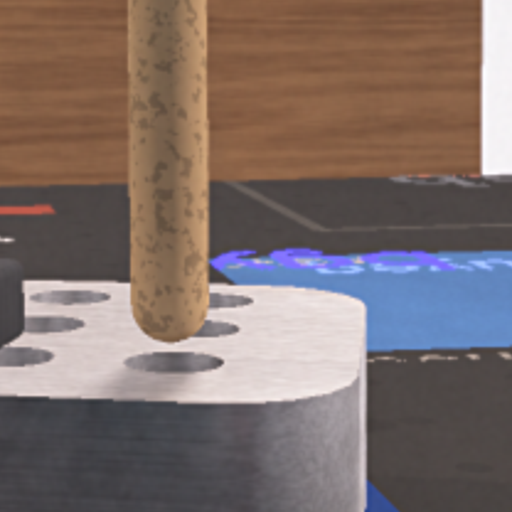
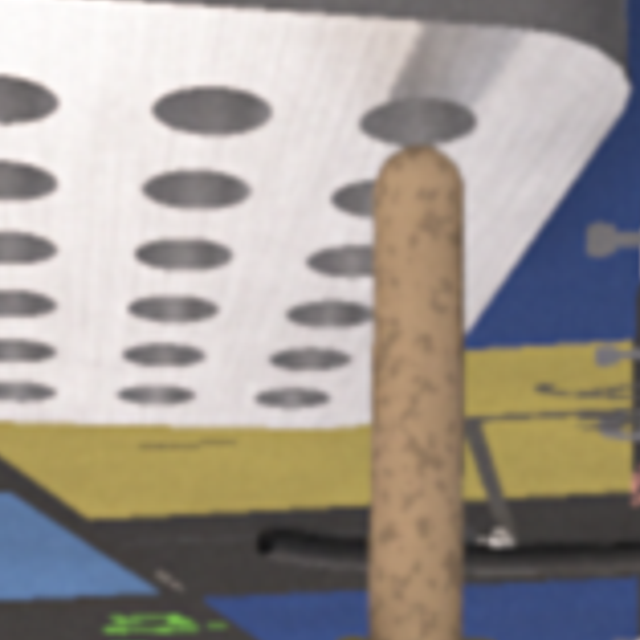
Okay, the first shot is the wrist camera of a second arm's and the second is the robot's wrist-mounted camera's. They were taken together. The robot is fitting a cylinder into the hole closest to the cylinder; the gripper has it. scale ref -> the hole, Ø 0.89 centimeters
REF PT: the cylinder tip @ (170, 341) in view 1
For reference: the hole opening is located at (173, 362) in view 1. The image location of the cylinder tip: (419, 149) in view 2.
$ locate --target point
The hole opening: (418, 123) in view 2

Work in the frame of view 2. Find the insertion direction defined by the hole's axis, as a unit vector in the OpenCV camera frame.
[-0.03, -1.00, 0.09]
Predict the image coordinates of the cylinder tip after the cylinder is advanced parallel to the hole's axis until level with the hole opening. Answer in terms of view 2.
(419, 125)
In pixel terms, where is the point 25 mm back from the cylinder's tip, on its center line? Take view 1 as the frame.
(167, 59)
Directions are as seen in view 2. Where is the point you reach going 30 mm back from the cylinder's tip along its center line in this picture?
(416, 543)
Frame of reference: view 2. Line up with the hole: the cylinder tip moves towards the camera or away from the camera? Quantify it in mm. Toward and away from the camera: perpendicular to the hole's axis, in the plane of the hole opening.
0 mm
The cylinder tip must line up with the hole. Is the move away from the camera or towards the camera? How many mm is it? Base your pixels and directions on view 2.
0 mm
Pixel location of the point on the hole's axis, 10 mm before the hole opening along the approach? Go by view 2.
(422, 253)
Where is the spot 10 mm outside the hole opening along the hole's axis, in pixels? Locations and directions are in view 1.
(173, 250)
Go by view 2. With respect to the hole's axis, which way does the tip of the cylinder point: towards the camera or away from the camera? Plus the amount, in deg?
0°
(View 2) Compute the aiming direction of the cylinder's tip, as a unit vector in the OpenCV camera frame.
[0.01, -1.00, 0.09]
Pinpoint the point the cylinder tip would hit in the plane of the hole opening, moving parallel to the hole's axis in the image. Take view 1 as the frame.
(170, 362)
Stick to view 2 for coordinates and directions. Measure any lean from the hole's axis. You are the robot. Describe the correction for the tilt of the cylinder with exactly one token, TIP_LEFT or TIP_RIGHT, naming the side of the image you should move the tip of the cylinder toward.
TIP_LEFT
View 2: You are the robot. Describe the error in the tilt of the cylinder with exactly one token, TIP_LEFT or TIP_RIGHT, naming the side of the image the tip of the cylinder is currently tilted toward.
TIP_RIGHT
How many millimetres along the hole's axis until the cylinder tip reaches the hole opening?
2 mm
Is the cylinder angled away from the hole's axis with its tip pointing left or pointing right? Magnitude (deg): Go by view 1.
0°
